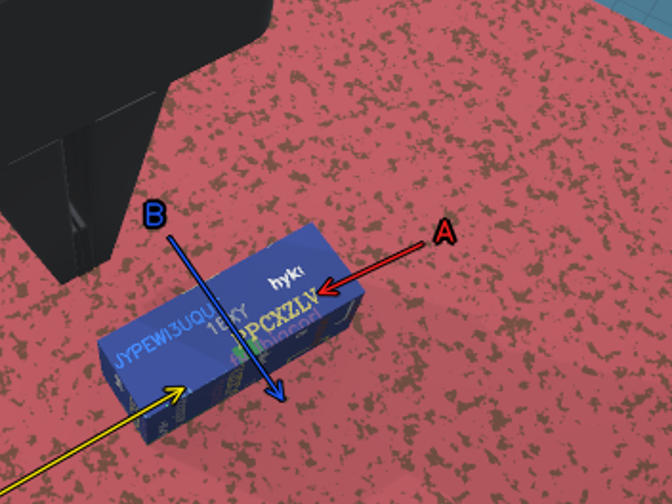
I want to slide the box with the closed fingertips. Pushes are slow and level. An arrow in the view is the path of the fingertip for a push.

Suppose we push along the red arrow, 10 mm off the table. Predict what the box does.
It slides along with almost no turn.
